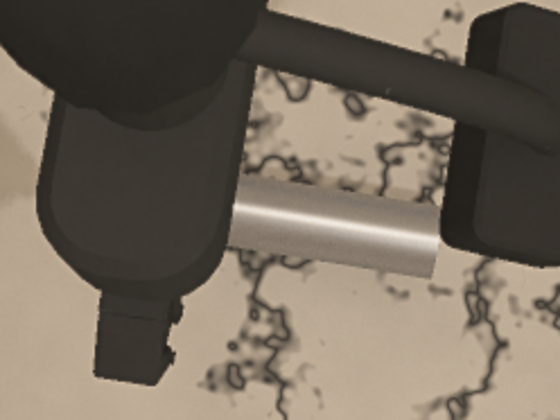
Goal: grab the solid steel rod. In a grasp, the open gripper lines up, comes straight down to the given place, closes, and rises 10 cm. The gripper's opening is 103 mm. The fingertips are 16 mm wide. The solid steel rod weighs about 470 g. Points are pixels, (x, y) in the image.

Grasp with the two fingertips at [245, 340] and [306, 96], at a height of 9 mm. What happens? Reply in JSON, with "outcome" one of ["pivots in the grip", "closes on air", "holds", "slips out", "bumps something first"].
{"outcome": "holds"}
